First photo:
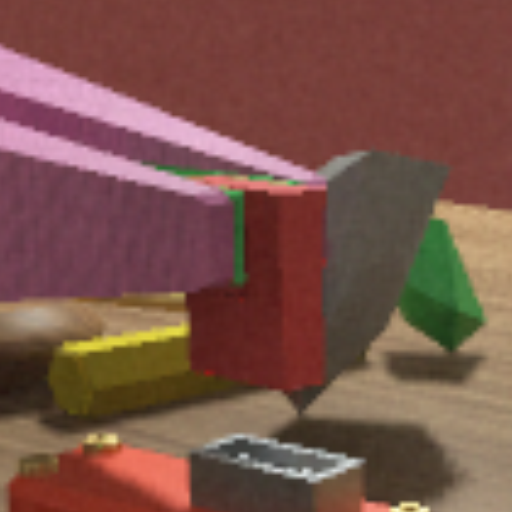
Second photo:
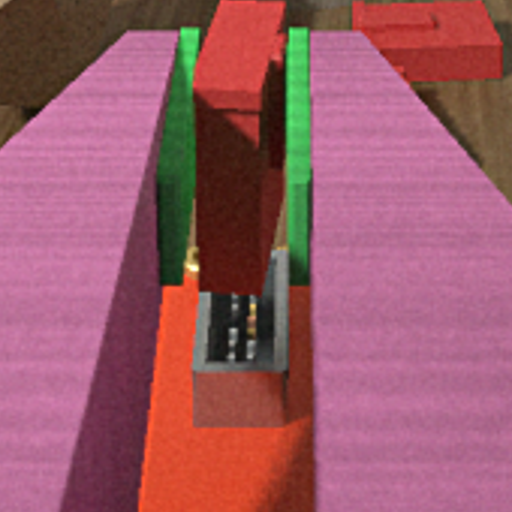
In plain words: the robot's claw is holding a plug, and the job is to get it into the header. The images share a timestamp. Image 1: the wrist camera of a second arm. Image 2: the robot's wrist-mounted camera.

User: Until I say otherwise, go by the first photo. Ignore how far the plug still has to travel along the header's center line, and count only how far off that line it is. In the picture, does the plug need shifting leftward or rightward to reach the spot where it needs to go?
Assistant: It needs shifting rightward.
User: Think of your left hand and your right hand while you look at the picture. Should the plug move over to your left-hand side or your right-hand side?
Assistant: It should move over to the right-hand side.
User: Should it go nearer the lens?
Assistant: Yes
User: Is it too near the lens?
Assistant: No
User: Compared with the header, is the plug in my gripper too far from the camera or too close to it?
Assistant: It's too far from the camera.
